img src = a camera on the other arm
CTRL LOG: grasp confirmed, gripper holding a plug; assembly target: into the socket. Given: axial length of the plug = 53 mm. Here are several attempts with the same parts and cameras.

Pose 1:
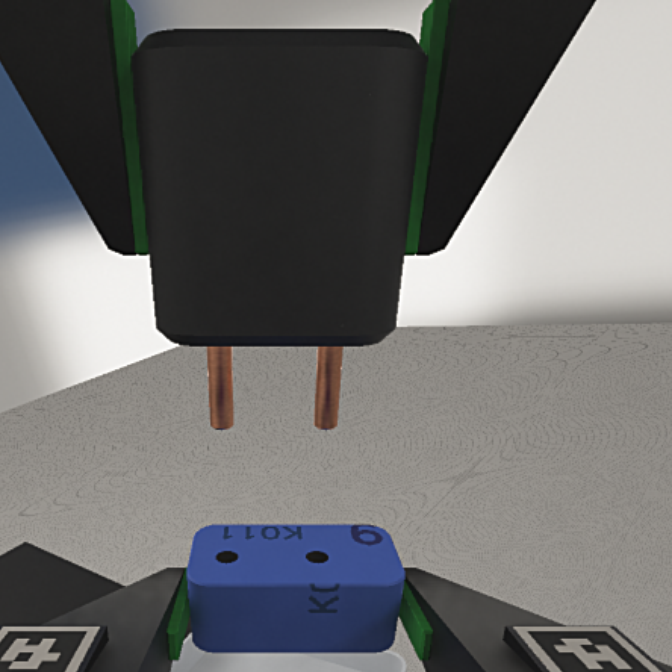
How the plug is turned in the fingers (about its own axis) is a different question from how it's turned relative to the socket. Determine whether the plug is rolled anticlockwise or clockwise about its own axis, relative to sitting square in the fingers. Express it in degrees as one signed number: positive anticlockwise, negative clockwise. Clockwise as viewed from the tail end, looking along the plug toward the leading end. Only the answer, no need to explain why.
0

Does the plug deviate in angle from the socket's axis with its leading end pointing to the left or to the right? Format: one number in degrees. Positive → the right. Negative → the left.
0
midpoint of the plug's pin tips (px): (273, 427)
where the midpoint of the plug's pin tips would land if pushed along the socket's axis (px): (272, 557)

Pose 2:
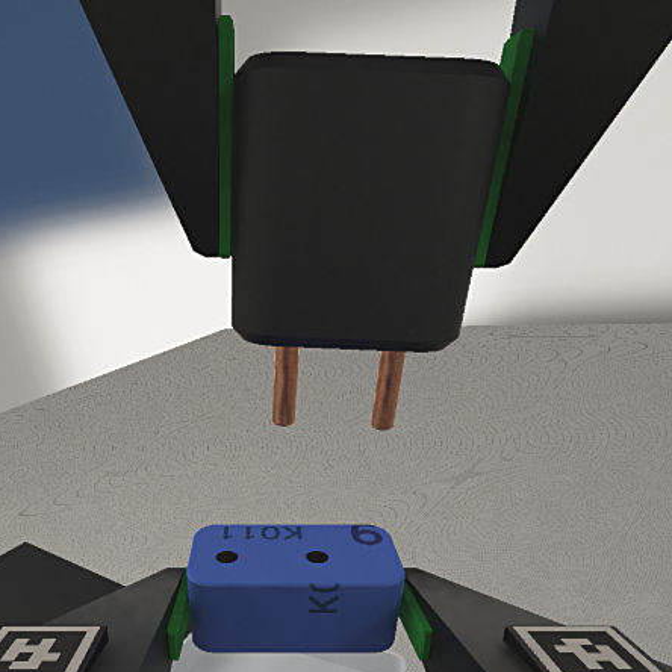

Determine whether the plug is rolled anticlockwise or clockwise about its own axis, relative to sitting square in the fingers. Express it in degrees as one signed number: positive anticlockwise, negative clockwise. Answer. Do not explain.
-2

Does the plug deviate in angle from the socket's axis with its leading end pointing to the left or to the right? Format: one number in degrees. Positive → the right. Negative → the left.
-2
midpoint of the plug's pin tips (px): (332, 425)
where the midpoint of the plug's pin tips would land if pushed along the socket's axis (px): (324, 544)

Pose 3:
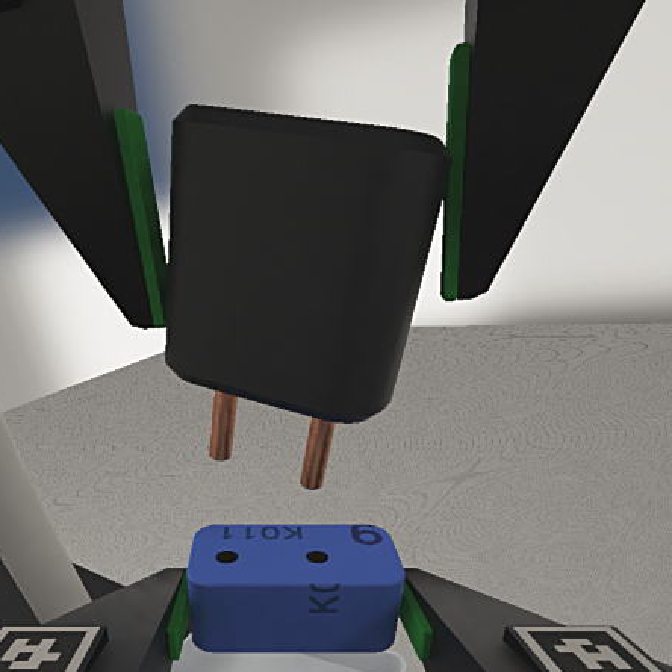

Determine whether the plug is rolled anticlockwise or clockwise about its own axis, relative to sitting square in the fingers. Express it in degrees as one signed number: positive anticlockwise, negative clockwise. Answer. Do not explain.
-13

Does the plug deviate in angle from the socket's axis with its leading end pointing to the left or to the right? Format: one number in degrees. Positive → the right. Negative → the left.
-7
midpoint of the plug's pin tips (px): (264, 471)
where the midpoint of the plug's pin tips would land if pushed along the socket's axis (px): (263, 560)

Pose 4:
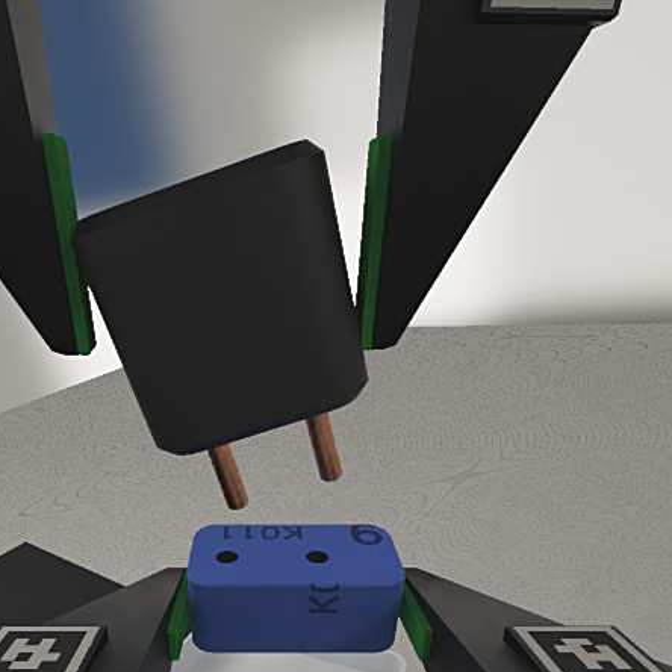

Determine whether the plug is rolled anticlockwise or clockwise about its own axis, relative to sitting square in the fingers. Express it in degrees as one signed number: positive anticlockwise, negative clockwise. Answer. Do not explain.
0

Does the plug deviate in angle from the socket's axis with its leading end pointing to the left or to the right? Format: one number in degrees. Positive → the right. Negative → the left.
17
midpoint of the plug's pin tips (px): (285, 491)
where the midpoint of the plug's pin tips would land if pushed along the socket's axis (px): (283, 556)

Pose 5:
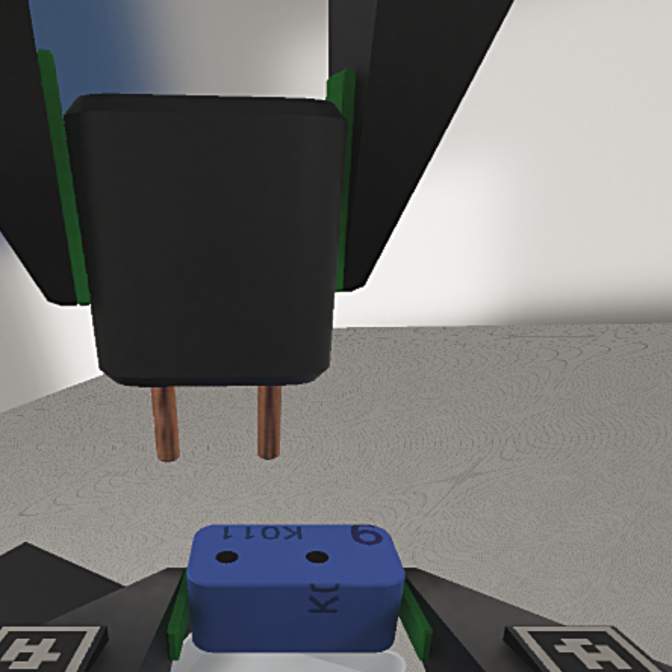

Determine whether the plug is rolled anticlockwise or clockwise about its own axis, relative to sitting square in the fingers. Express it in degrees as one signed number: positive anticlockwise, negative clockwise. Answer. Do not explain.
-14

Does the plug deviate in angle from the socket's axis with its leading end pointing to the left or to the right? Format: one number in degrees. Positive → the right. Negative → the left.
0
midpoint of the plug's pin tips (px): (218, 457)
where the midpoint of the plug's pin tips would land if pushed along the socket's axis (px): (222, 555)

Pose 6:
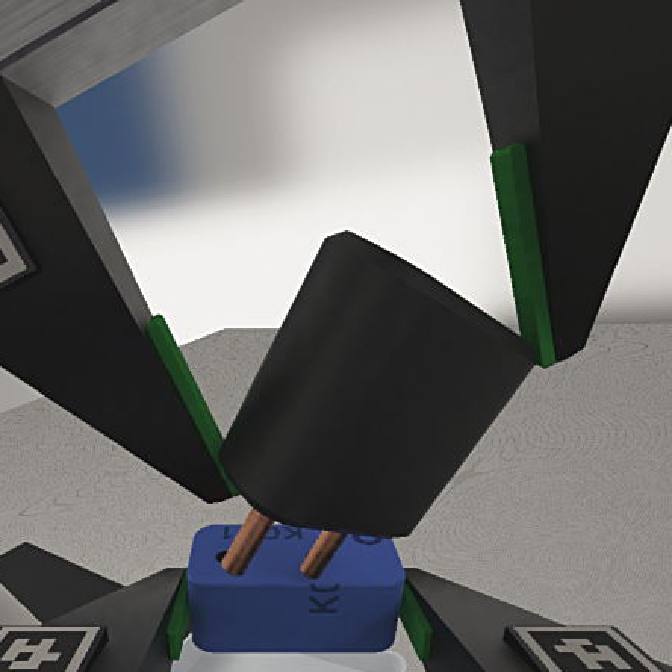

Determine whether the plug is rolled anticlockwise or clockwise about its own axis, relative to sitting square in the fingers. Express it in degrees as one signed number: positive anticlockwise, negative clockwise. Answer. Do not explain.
28

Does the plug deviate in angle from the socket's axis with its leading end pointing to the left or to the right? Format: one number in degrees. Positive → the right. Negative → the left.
-27
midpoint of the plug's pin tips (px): (272, 571)
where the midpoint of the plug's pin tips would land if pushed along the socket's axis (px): (272, 595)

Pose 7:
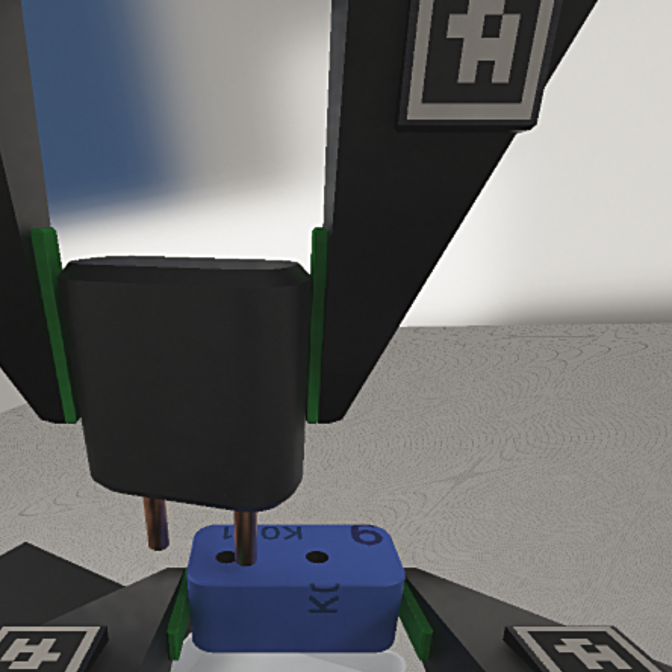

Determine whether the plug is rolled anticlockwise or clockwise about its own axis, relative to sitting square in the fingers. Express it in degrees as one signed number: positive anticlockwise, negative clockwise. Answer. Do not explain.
-18

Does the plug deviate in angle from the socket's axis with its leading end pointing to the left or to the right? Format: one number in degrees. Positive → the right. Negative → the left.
0
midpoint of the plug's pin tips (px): (201, 554)
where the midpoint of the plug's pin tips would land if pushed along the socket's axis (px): (202, 565)
